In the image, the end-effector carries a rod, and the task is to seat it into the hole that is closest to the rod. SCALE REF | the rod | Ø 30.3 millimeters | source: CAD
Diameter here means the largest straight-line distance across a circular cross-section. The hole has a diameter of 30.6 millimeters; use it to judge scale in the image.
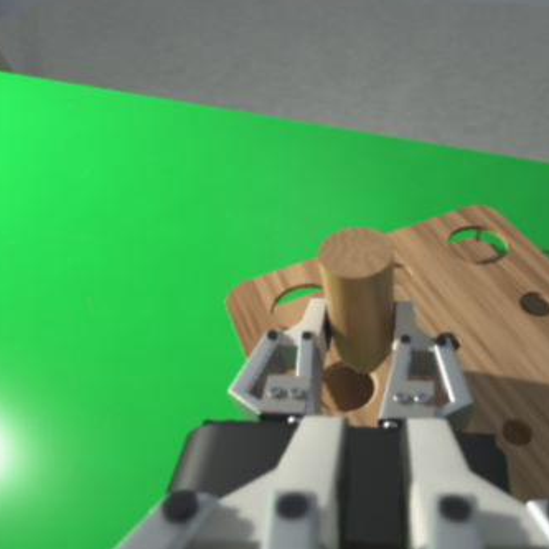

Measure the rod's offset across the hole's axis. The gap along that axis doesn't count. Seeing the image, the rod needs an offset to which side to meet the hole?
The left
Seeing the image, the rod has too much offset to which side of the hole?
The right
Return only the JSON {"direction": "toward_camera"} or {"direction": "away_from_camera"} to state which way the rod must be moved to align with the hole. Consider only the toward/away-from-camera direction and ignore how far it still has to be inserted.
{"direction": "toward_camera"}
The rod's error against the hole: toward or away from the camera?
Away
